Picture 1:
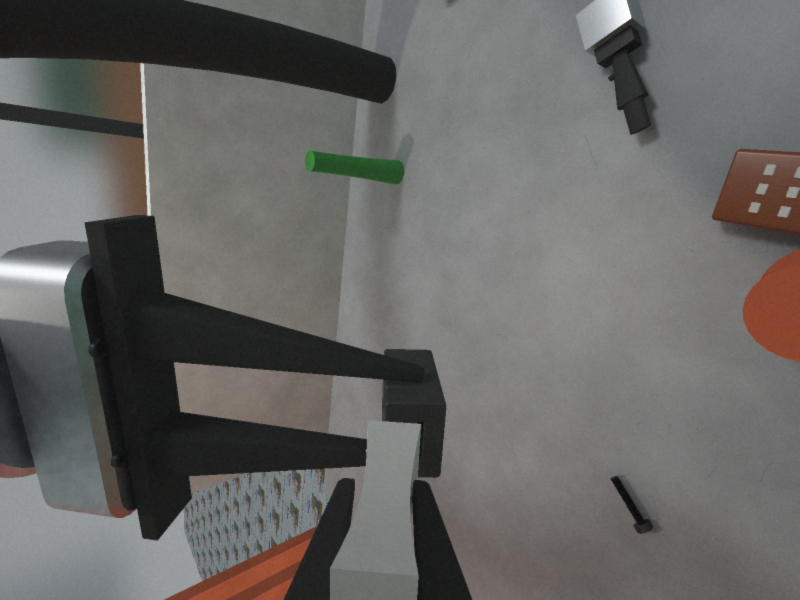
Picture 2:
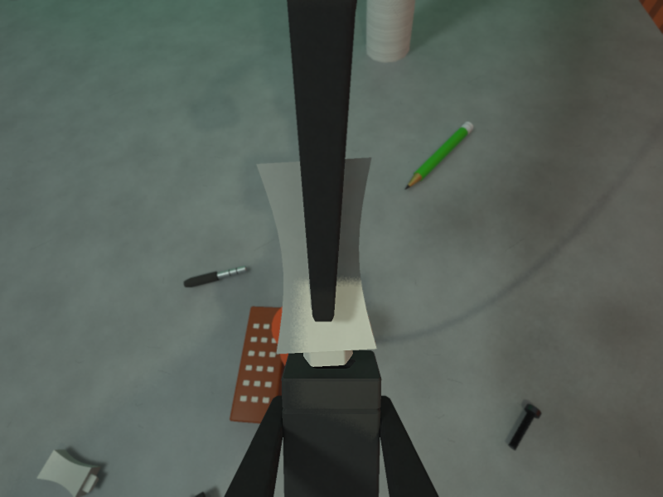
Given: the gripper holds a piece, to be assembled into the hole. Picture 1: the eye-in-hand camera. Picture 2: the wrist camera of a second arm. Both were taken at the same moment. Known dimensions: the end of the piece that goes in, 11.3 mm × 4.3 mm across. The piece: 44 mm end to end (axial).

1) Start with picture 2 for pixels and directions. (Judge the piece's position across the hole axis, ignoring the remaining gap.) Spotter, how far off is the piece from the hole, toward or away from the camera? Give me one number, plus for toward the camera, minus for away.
+4.9 mm
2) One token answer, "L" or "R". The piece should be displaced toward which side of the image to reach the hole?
R
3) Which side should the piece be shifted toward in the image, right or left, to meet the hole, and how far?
Right, 0.8 mm
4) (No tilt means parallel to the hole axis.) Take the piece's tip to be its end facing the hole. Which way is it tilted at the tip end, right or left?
right
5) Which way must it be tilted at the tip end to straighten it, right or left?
left
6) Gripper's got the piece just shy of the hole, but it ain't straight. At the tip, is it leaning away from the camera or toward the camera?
Away
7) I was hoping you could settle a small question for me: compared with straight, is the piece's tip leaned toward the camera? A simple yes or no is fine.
No
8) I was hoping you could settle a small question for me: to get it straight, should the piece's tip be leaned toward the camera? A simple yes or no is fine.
Yes
